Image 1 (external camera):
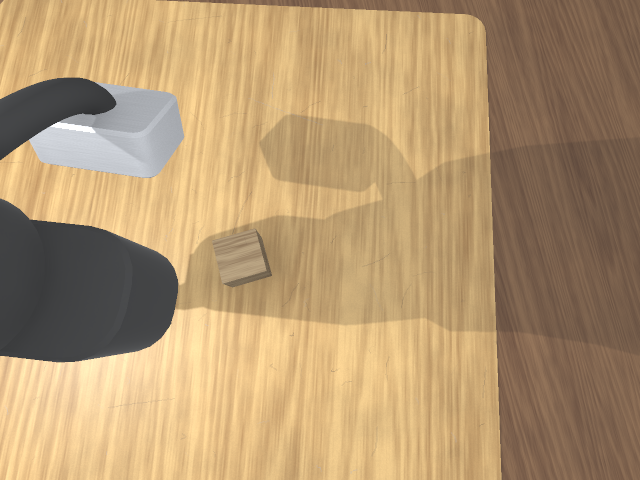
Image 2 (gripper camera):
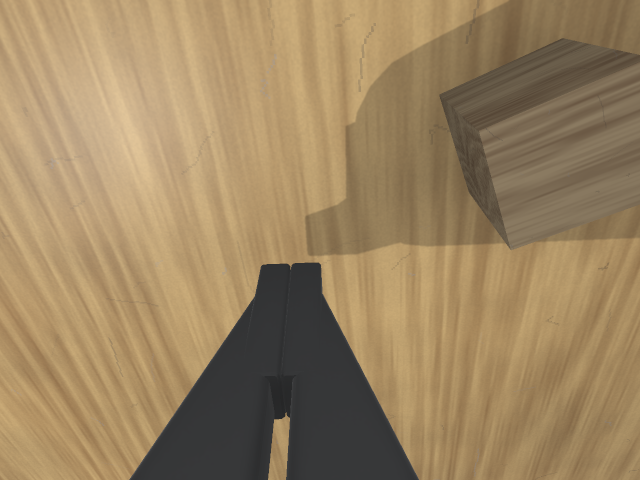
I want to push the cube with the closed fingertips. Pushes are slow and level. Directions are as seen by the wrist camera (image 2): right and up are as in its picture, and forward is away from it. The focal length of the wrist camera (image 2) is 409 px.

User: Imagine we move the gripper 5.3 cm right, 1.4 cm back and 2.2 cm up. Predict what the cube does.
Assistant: It slides, and turns counterclockwise by about 30° (seen from above).
